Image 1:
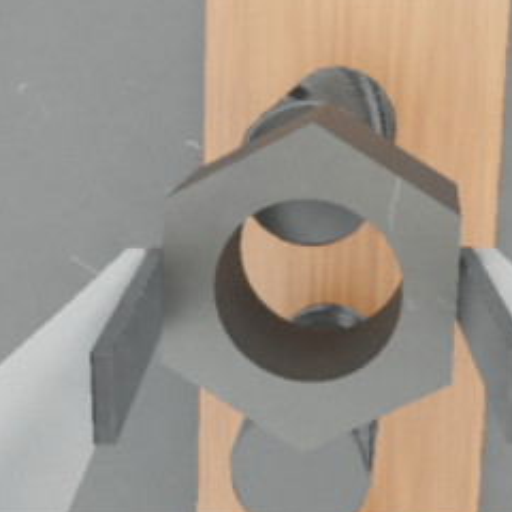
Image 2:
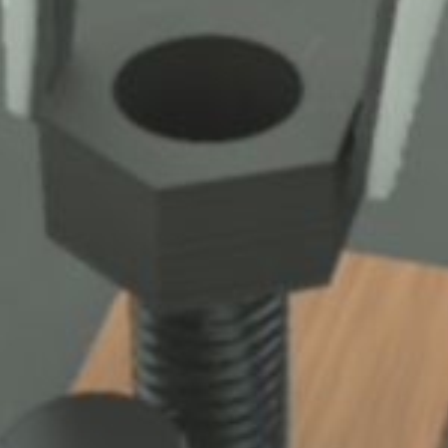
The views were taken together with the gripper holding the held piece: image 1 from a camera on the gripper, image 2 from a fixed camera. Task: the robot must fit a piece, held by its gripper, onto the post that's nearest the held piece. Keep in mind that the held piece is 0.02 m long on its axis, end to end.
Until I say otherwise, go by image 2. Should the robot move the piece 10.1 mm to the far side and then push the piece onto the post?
Yes. It's already straight, so go ahead.

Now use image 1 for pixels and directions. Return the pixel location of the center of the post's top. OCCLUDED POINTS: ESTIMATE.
(308, 175)

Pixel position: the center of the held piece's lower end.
(323, 249)

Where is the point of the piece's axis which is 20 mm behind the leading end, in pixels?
(307, 291)

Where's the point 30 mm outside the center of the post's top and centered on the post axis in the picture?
(280, 222)

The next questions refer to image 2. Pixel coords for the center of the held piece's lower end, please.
(209, 211)

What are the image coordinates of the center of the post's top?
(207, 208)

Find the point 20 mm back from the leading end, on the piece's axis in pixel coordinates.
(208, 89)

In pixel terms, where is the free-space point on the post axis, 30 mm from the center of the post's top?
(203, 29)

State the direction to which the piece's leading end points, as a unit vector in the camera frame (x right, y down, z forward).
[-0.02, 0.82, 0.57]

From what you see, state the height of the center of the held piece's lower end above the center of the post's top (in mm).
7.3 mm

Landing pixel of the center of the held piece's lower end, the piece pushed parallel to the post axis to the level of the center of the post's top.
(210, 254)

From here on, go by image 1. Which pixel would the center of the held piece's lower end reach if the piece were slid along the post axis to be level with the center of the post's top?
(327, 236)

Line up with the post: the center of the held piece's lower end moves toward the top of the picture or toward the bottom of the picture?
Up

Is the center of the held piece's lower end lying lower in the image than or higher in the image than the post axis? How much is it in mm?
Lower, 9.7 mm
